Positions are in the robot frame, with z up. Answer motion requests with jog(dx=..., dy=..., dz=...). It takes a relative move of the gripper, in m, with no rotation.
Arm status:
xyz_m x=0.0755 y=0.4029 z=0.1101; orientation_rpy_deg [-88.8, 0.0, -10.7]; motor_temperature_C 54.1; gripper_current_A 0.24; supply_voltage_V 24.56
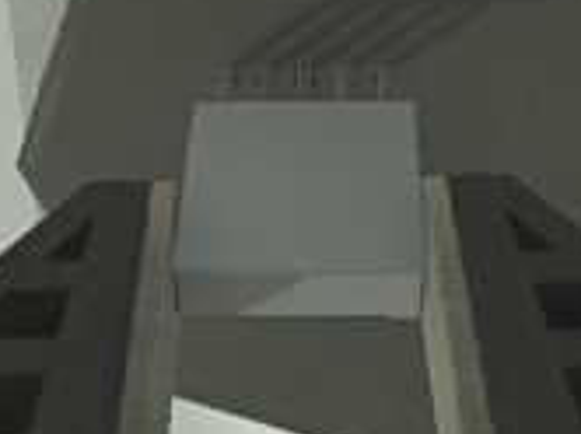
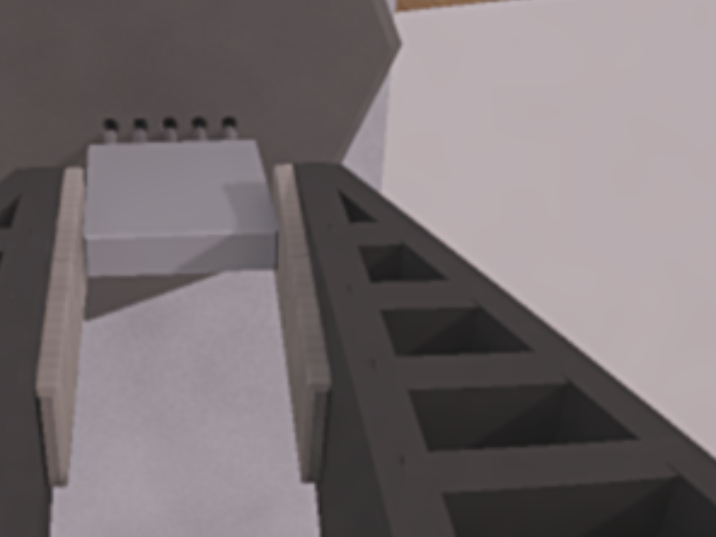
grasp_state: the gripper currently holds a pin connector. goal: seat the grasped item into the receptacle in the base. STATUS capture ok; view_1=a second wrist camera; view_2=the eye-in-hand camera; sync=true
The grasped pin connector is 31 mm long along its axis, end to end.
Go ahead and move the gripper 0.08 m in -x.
jog(dx=-0.0800, dy=0.0000, dz=0.0000)
